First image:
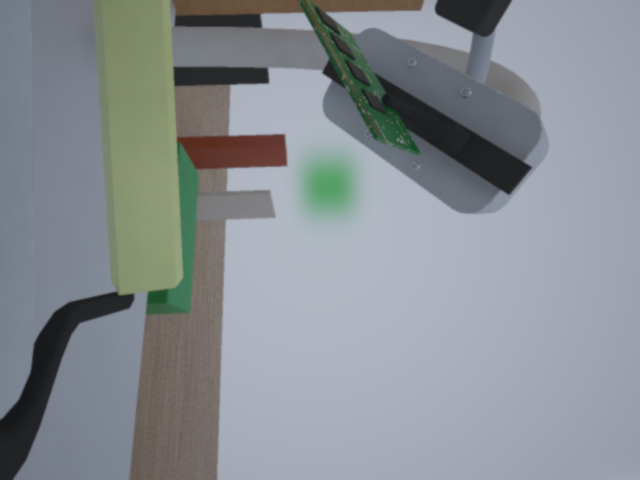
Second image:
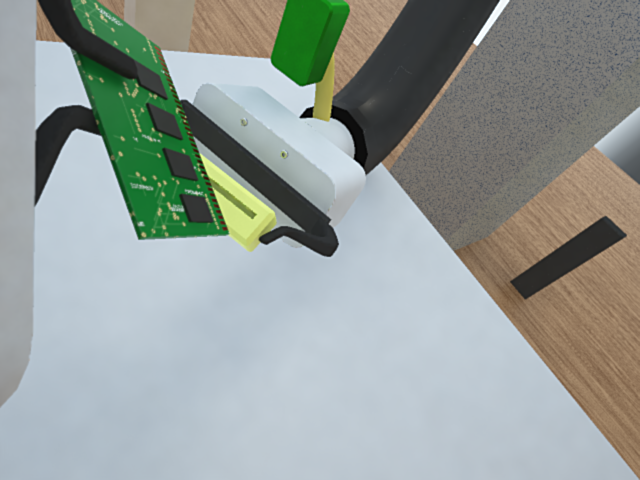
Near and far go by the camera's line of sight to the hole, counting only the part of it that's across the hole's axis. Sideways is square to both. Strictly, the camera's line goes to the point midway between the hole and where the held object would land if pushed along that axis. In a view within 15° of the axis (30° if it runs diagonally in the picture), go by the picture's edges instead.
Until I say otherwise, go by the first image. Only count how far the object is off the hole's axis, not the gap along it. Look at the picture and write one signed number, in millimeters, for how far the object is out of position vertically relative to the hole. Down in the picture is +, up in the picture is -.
-17.0 mm

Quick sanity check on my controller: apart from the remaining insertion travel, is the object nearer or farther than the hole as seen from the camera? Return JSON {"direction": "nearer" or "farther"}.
{"direction": "farther"}

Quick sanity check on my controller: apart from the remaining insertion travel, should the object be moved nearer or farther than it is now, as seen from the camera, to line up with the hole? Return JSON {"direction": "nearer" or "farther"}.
{"direction": "nearer"}

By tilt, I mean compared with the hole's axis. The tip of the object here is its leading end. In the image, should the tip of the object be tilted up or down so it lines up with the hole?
down

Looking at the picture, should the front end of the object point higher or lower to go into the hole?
lower

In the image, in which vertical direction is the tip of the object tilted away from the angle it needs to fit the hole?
Up

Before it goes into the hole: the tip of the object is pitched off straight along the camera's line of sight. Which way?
Toward the lens

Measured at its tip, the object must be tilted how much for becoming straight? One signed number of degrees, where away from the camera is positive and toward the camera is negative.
+20°

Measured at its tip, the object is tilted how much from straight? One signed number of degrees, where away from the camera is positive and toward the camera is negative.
-20°
